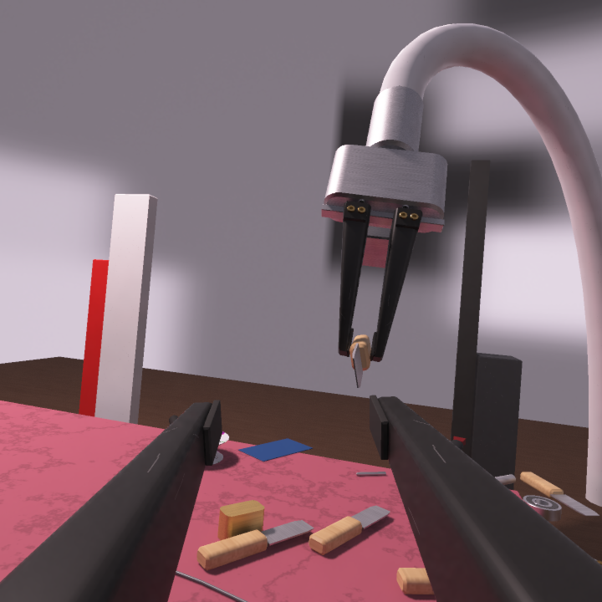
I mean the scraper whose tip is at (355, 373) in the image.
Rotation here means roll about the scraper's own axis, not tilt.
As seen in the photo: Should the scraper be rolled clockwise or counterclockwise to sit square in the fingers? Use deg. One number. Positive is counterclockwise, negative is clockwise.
-18
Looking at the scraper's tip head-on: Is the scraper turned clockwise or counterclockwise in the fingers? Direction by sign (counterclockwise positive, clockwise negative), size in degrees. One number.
18
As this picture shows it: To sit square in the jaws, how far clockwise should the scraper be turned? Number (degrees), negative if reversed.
18
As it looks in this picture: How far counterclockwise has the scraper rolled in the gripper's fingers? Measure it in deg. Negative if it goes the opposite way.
18
